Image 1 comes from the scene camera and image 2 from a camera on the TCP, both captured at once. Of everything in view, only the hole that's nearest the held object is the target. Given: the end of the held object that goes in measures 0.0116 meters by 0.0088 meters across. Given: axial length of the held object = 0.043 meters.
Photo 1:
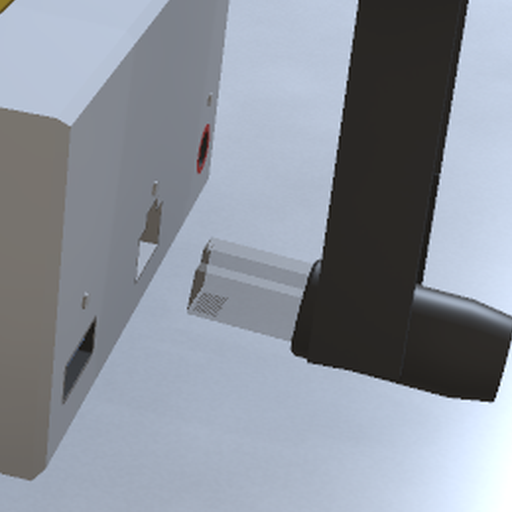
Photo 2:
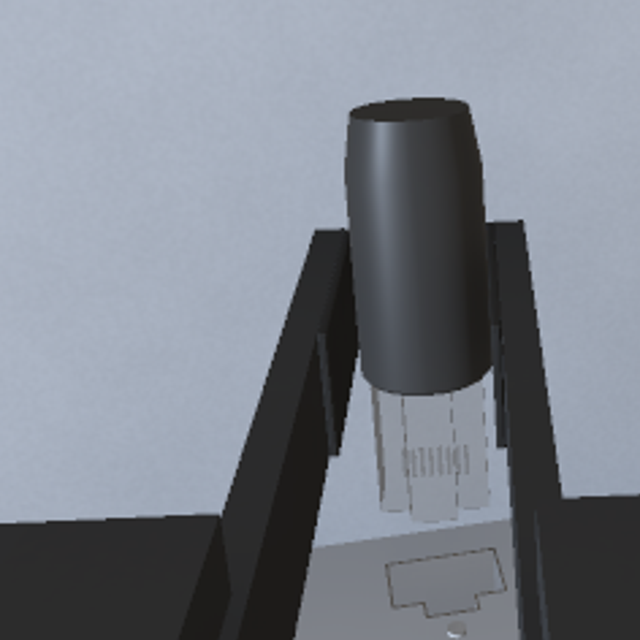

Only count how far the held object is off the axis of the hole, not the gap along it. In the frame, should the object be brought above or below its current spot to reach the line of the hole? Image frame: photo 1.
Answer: Above
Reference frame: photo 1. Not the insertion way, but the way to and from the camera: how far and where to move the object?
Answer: 2 mm closer to the camera
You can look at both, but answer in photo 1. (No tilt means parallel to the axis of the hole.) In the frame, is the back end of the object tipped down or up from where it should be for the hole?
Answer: down
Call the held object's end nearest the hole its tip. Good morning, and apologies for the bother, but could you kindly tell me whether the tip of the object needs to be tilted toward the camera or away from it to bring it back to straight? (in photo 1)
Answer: Away
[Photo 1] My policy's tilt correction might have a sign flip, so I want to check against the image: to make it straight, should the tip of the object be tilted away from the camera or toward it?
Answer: The tip should be tilted away from the camera.
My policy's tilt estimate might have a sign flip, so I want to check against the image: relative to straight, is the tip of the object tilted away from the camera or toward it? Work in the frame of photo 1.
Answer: The tip is tilted toward the camera.
